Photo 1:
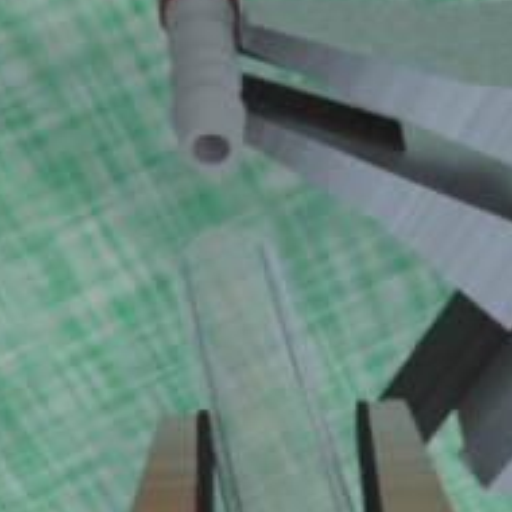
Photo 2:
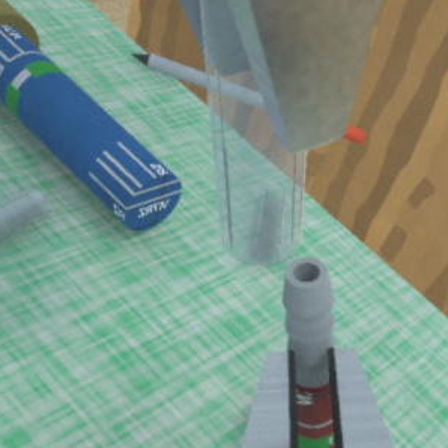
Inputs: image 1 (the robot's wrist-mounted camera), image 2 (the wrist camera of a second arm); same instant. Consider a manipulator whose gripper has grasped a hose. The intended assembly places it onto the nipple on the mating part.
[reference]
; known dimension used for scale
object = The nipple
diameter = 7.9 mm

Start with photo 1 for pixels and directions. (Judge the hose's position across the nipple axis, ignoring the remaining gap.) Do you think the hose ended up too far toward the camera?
No

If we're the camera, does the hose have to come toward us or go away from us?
toward us

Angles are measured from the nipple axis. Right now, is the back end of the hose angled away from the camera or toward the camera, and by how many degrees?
Toward the camera, 2.0 degrees

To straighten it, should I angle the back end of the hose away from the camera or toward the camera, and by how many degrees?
Away from the camera, 2.0 degrees

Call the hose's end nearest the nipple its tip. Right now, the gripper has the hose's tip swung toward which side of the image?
Left

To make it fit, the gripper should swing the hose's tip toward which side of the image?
Right

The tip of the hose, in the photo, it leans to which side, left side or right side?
left
